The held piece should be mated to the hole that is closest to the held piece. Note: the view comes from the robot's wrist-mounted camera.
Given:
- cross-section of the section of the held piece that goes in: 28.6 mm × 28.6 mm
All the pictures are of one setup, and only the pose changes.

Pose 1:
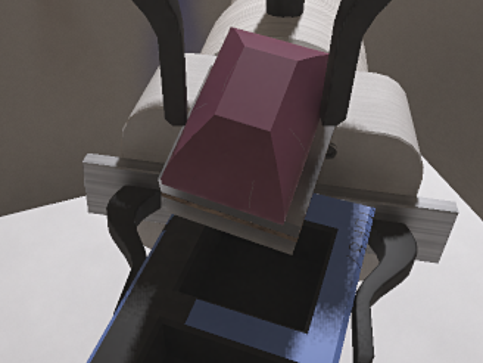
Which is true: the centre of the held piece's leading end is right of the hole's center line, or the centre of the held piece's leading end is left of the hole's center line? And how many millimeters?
left, 3.3 mm
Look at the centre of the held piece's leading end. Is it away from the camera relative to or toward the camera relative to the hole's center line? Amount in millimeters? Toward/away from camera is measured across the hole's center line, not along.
away, 9.0 mm
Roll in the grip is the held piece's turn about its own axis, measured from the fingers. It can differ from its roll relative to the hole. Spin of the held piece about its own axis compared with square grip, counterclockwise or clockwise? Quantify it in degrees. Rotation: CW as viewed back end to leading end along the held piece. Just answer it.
clockwise, 20 degrees
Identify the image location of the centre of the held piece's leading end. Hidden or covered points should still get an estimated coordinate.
[249, 179]
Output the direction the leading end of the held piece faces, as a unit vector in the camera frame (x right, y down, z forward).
[0.04, 0.42, 0.91]

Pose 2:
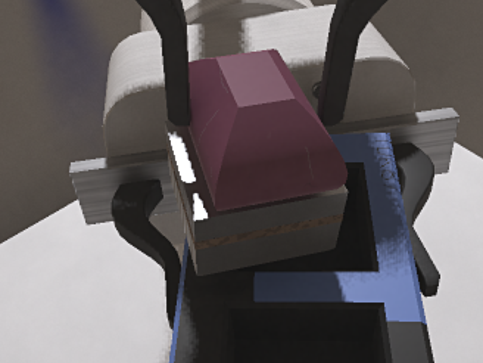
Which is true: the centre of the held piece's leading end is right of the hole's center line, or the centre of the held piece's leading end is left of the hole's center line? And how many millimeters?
left, 11.4 mm
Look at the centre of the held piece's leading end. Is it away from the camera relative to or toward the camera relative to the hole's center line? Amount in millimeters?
toward, 2.9 mm
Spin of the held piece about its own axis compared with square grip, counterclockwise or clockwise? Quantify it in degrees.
counterclockwise, 14 degrees
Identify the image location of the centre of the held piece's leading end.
[246, 214]
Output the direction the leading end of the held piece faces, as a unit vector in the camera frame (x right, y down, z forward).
[0.02, 0.70, 0.71]

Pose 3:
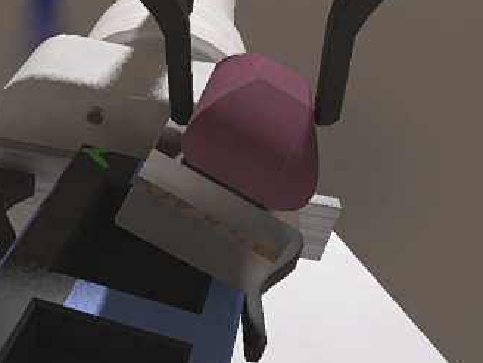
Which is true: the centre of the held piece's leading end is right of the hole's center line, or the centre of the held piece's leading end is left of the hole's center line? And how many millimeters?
right, 8.5 mm
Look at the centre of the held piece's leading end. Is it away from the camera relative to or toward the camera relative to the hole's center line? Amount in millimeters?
toward, 0.9 mm
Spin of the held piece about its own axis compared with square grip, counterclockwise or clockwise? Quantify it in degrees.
clockwise, 7 degrees
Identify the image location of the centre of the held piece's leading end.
[192, 222]
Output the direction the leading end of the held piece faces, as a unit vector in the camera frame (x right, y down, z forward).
[-0.48, 0.74, 0.47]
